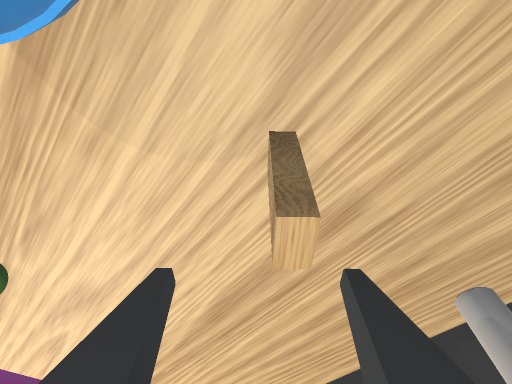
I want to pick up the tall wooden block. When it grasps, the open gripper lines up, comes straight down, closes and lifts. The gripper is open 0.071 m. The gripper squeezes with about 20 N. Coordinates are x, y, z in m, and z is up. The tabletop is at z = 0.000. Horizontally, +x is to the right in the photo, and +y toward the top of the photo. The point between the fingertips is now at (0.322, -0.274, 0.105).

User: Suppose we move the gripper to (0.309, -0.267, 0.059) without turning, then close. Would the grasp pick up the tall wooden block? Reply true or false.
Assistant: false

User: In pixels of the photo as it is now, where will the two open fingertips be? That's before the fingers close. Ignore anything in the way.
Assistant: (168, 198) and (297, 198)

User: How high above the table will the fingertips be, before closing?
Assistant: 0.059 m

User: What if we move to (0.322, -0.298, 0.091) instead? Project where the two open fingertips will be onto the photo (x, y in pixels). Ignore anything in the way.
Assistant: (188, 282) and (326, 283)

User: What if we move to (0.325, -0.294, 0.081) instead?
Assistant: (197, 262) and (329, 263)

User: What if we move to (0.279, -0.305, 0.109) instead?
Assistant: (92, 323) and (240, 324)

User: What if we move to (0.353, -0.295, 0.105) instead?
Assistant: (247, 305) and (399, 306)
